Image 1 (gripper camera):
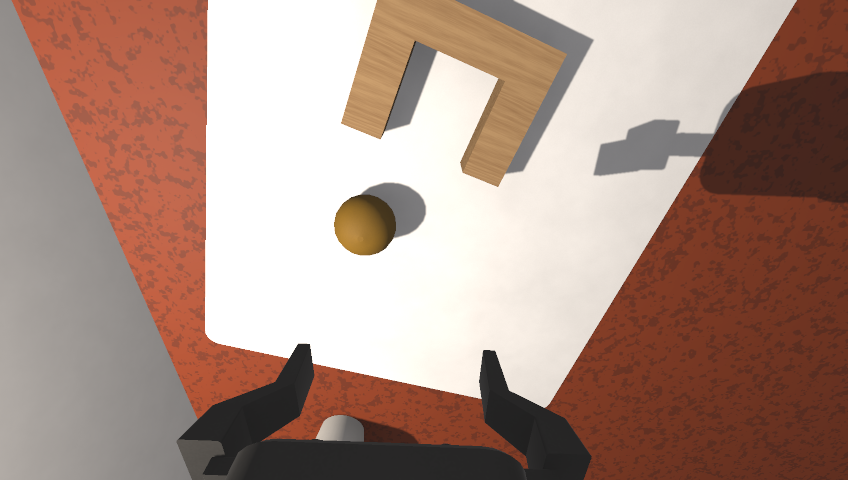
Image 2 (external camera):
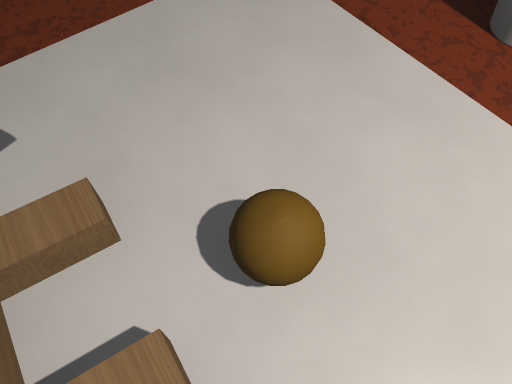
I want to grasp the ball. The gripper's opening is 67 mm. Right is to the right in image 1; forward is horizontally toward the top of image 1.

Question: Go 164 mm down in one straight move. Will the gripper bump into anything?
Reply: Yes
